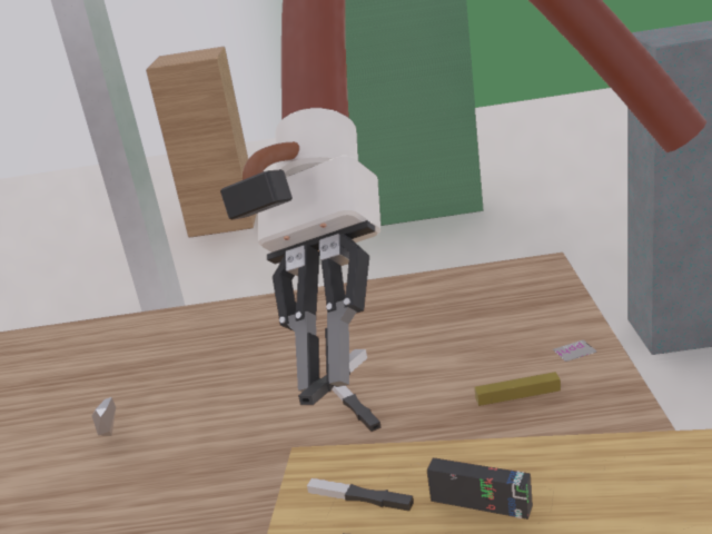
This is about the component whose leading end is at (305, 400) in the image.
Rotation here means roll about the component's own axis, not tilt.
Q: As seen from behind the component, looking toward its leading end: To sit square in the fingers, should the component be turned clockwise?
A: yes
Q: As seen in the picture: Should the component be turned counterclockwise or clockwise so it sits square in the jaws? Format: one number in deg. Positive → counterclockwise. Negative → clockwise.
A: 11
